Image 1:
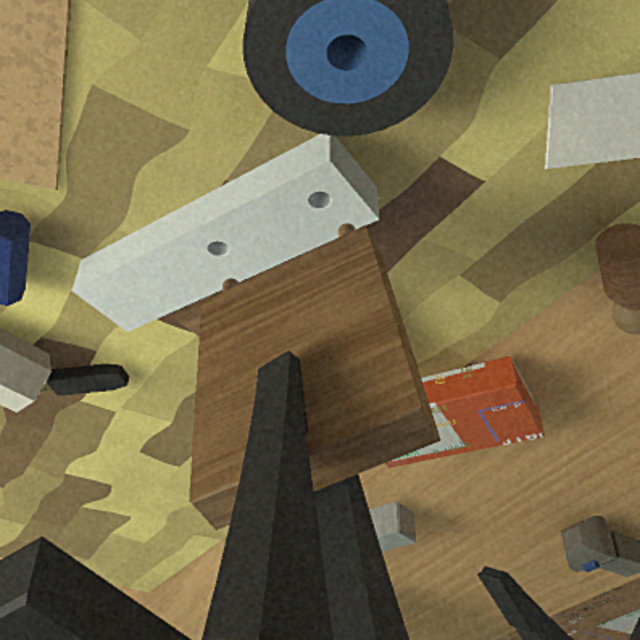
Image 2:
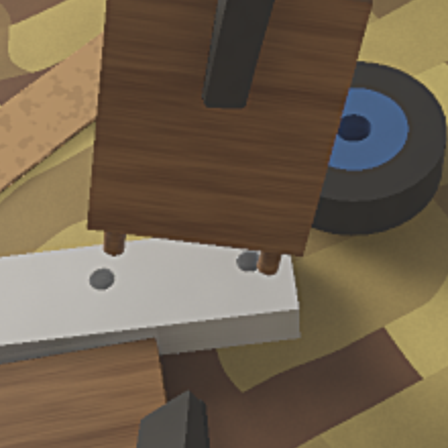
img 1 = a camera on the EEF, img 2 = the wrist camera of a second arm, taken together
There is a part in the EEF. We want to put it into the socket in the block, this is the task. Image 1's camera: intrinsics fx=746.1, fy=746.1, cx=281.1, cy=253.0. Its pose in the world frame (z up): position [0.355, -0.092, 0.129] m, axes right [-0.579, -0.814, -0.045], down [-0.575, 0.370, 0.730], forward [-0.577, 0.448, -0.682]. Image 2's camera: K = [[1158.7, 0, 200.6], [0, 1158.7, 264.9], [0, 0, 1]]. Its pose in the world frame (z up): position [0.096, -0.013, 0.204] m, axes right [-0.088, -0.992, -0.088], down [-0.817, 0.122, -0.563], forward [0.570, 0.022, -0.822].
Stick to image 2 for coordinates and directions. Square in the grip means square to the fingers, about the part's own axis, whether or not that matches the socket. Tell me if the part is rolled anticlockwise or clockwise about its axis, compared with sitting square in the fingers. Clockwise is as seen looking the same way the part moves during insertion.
clockwise
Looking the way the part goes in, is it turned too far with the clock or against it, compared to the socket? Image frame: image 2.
With it
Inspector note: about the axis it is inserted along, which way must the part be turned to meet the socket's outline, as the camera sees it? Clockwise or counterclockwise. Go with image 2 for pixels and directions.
counterclockwise
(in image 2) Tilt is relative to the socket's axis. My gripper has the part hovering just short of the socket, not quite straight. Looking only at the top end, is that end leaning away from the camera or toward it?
Away from the camera.
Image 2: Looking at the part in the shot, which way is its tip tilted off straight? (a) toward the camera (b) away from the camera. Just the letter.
a
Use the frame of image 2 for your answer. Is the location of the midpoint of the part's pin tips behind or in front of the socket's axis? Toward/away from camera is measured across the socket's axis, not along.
in front
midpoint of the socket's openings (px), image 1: (267, 225)
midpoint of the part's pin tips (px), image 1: (287, 257)
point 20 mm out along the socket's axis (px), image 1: (262, 281)
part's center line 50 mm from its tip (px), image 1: (303, 387)
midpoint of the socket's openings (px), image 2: (176, 270)
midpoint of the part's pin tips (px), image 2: (190, 260)
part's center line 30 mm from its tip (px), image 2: (209, 155)
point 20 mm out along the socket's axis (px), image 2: (166, 217)
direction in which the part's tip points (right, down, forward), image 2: [-0.13, 0.70, 0.70]
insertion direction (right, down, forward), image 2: [0.09, 0.56, 0.82]
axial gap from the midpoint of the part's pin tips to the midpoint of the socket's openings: 10.0 mm
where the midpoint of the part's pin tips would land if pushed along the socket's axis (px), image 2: (194, 285)
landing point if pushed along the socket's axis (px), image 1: (289, 230)
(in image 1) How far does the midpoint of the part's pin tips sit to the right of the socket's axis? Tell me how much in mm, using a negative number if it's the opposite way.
+6.0
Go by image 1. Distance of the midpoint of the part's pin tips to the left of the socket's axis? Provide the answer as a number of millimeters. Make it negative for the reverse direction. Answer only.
-6.0
